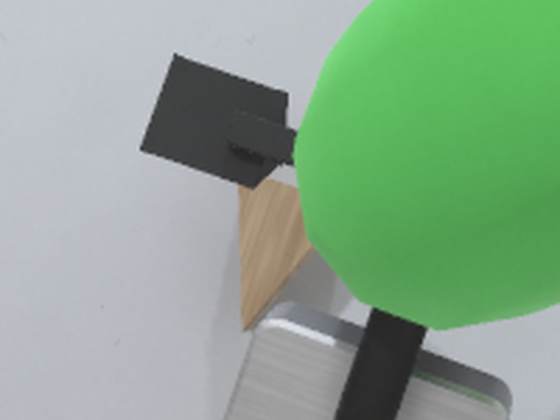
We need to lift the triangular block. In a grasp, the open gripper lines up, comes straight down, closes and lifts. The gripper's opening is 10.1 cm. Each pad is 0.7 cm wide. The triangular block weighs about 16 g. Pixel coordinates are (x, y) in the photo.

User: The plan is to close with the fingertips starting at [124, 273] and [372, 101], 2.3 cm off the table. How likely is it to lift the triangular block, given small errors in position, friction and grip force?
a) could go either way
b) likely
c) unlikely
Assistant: a
